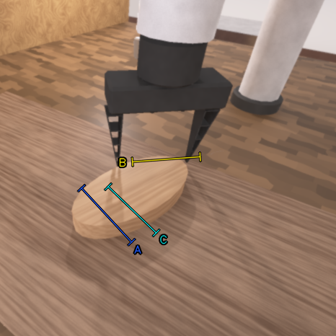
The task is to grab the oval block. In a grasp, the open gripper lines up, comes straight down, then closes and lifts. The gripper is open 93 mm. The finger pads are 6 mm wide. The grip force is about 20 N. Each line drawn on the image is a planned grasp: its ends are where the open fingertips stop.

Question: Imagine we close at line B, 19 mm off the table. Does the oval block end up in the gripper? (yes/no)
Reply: no
